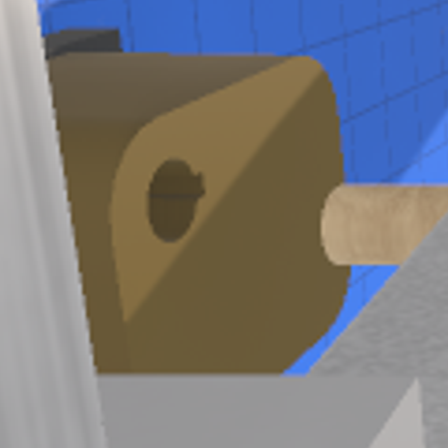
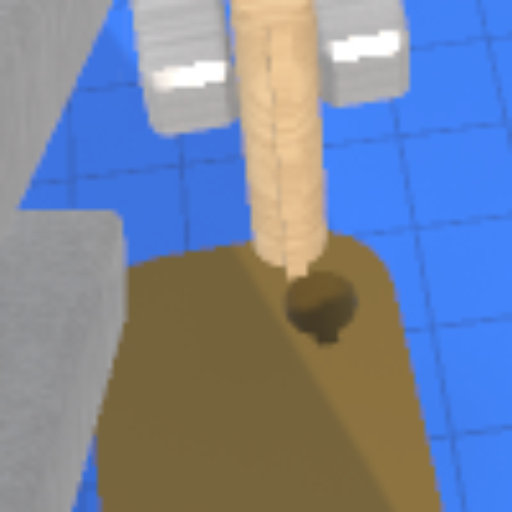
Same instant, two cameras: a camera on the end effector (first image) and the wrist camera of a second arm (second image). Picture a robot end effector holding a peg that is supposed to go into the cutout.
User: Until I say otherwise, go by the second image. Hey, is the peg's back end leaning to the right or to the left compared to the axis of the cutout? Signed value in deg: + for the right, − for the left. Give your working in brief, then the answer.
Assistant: Tip at [289, 236]
30 mm back along its center line: [279, 94]
If it were straight, that would be at [272, 100]
The difference has a component of 7.9 px to the right
At about 8.29 px/mm, that's 7.9 / 8.29 = 1.0 mm
Its back end leans asin(1.0 / 30) = 2° that way, so its tip points to the left
=> +2
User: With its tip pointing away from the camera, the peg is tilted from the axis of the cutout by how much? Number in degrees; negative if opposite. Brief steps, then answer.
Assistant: If it were straight, the peg would be seen about 33° from end-on
It's seen about 35° from end-on
Its back end leans 35 - 33 = 2° further from the camera, so its tip points nearer to the camera
=> -2
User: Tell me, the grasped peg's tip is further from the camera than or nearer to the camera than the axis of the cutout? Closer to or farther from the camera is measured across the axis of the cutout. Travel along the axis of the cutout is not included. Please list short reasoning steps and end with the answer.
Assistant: The second image: tip at [289, 236], cutout at [320, 303]
The first image: tip at [341, 224], cutout at [173, 200]
Let g be the gap along the axis, d the offset away from the second image's camera, and s the offset to the right in the second image
s ≈ -3.1 mm
In the second image it looks 9.1 mm out along the axis: 0.51 g + 0.86 d + 0.01 s = 9.1
In the first image it looks 18.8 mm out along the axis: 0.85 g - 0.5 d - 0.15 s = 18.8
Solving: g = 20.6 mm, d = -1.6 mm
=> nearer
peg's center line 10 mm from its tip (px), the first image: [418, 225]
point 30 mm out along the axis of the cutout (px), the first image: [408, 206]
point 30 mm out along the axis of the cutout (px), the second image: [306, 183]
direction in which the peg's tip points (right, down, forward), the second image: [0.02, 0.69, 0.73]
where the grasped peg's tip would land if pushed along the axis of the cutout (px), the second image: [300, 315]
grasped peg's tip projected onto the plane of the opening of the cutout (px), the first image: [183, 220]
